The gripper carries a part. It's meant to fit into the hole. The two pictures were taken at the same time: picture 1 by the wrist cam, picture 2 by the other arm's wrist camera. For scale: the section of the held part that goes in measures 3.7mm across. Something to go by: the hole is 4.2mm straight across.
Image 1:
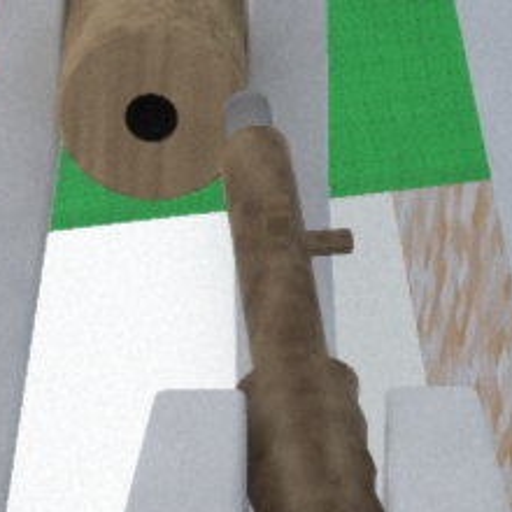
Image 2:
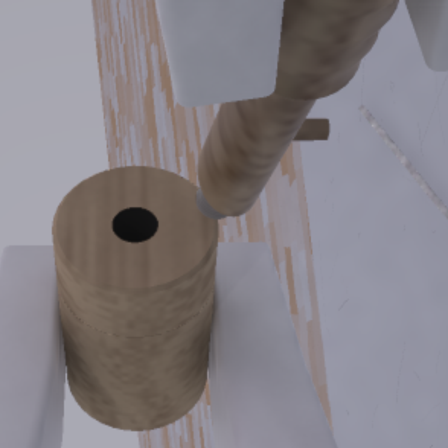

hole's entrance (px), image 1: (151, 118)
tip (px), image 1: (246, 106)
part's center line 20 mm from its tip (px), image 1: (281, 309)
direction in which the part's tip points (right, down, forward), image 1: [-0.14, -0.86, 0.50]
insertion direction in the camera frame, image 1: [-0.03, -0.65, 0.76]
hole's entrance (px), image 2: (135, 224)
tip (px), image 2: (215, 201)
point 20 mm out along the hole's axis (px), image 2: (132, 51)
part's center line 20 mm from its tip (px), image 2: (270, 93)
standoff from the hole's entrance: 0.7 mm
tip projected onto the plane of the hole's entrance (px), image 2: (214, 206)
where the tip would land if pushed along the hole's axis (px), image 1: (245, 102)
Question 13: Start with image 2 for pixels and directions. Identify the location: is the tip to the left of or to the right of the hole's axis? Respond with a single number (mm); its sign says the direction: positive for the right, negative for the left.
7.1
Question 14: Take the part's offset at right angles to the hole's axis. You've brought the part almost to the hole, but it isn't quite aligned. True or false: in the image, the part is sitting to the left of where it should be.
False
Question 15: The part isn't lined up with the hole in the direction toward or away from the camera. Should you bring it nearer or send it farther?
Nearer
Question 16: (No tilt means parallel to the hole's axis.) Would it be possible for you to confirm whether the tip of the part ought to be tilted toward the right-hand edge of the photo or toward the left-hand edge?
It ought to be tilted toward the right-hand edge.
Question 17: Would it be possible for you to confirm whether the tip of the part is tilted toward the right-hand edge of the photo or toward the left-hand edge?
It is tilted toward the left-hand edge.
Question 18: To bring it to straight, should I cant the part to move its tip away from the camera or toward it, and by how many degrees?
Tip toward the camera, 17.7°
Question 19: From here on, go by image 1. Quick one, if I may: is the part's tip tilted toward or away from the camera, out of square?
Toward
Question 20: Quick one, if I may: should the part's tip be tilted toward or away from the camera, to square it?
Away
